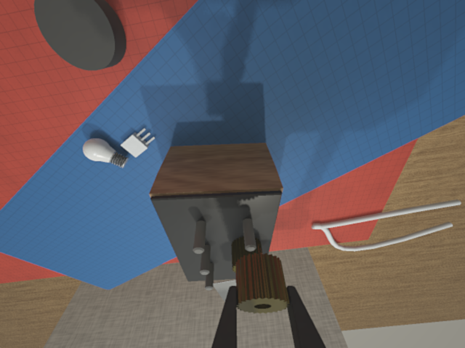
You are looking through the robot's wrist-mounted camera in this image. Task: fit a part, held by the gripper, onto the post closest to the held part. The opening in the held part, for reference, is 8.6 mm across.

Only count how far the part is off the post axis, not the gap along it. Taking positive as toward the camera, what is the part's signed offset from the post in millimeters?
+9.1 mm
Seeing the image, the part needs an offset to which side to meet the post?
The left
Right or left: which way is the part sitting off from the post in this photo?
right
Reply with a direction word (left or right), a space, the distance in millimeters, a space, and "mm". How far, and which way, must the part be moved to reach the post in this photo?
left 3.4 mm
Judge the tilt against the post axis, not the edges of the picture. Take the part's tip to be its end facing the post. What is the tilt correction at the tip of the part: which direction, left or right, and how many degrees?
Left, 2°
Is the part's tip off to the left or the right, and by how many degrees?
The right, 2°
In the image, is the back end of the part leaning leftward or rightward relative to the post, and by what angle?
Leftward, 2°
